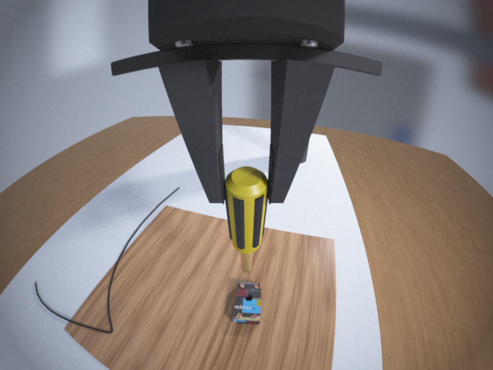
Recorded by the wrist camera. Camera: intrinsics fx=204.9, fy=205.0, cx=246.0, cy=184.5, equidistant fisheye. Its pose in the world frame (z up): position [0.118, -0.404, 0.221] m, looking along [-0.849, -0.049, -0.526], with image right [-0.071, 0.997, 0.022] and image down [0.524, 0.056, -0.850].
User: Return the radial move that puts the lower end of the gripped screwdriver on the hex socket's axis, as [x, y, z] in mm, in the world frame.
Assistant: [-1.7, 3.7, 0.0]
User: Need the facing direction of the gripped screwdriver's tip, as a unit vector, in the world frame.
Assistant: [-0.24, 0.00, -0.97]
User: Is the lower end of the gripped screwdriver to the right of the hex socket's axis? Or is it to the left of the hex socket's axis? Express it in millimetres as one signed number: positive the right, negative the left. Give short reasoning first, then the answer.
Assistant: Tip at (246, 268), hex socket at (248, 297)
Gap along the axis ≈ 60.0 mm
Pushed straight in, it lands at (245, 298)
Its miss has a component of 3.4 px to the left
Scale that way ≈ 0.92 px/mm
Offset = 3.4 / 0.92 = 3.7 mm
Answer: -3.7
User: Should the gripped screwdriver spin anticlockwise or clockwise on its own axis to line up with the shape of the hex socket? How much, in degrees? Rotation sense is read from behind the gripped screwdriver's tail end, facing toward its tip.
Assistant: Hard to tell from this view: probably between 20° clockwise and 14° anticlockwise. A closer look or another angle would help.
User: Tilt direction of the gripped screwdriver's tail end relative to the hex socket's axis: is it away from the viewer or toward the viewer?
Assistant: toward
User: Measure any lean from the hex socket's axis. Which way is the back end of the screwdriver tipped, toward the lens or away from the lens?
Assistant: Toward the lens
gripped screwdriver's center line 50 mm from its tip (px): (246, 241)
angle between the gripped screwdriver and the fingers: 12°
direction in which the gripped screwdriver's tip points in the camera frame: [0.00, 0.70, 0.71]
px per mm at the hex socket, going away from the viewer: 0.8
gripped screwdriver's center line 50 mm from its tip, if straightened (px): (248, 227)
